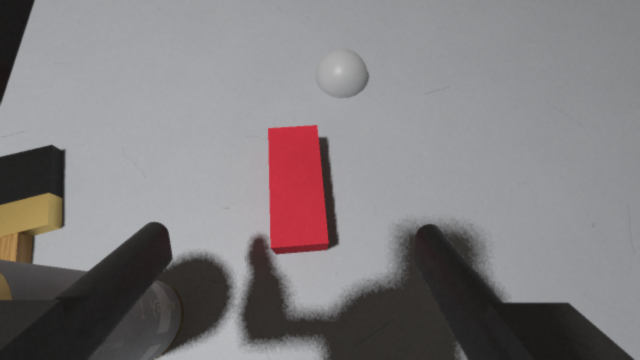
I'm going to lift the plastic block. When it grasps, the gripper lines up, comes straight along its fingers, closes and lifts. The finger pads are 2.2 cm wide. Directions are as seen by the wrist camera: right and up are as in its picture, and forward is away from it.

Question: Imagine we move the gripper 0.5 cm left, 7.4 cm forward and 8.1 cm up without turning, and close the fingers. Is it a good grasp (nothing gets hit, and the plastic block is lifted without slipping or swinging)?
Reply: No.

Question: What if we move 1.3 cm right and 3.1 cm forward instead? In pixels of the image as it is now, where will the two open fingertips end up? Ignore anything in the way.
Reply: (223, 231) and (420, 233)
